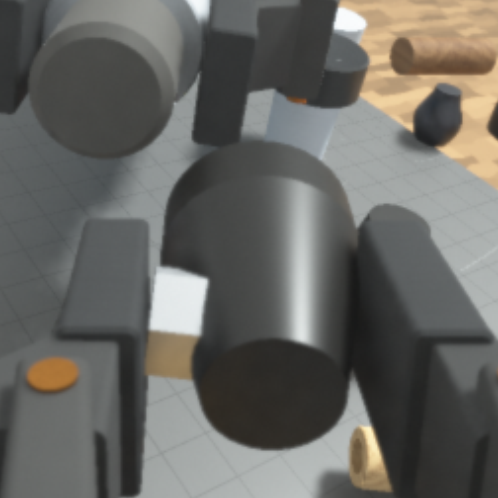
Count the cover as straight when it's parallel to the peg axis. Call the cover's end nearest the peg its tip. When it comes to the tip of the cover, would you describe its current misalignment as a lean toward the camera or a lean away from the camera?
Toward
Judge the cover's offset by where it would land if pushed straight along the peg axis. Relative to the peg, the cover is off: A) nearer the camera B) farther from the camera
B
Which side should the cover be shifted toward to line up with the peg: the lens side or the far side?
the lens side
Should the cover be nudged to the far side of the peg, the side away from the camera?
No
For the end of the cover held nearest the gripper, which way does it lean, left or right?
right
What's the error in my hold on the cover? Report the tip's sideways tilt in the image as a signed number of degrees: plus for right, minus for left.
-2°
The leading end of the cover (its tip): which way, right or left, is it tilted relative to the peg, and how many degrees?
Left, 2°
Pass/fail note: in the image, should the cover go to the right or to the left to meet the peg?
To the left
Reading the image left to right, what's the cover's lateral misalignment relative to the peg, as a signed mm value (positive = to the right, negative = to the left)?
+28 mm
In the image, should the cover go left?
Yes
